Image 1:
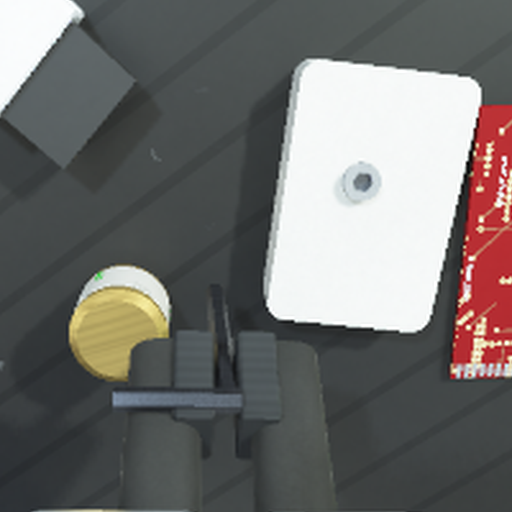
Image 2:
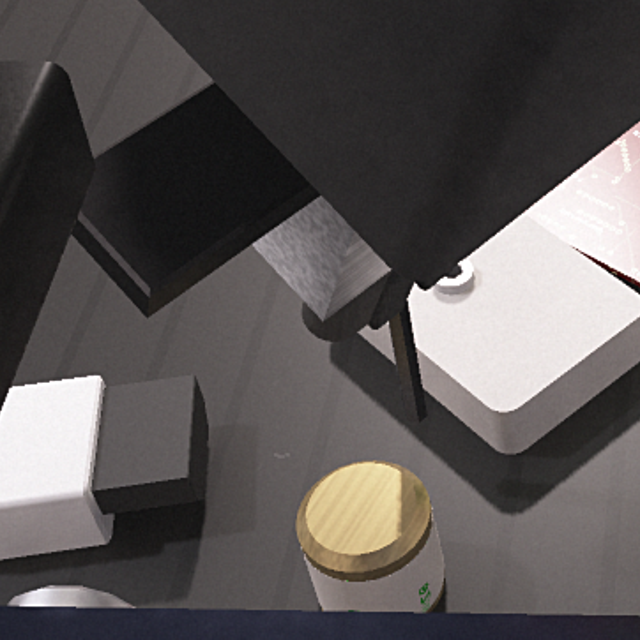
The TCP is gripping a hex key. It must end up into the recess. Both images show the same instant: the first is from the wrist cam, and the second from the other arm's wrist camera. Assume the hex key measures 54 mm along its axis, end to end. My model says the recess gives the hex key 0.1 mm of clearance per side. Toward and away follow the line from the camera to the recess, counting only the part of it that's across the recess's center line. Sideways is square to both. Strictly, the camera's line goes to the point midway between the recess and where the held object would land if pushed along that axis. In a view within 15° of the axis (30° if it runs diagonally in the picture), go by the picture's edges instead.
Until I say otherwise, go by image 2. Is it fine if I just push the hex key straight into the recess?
No. Turn the hex key 5° clockwise, as seen from its back end. Move the hex key 11.5 mm to the right and 37.4 mm away from the viewer. Then push it straight in.
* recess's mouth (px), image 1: [362, 182]
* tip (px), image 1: [214, 291]
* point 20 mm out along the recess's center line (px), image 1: [384, 200]
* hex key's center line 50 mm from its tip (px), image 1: [227, 395]
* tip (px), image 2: [416, 415]
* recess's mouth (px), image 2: [452, 271]
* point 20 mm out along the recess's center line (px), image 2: [438, 196]
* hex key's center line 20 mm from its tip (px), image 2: [403, 340]
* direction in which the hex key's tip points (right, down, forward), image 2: [0.03, 0.71, 0.70]
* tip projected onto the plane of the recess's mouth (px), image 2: [419, 429]
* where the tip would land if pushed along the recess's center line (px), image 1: [214, 285]
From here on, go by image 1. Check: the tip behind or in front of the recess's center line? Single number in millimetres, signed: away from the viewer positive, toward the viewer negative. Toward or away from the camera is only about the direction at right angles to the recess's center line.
+5.0
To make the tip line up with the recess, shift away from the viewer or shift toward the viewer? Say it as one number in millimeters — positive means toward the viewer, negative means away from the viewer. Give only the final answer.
+5.0
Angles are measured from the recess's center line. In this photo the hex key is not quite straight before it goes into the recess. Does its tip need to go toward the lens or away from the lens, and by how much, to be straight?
Away from the lens, 2°
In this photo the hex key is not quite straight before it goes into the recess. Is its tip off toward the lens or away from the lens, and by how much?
Toward the lens, 2°
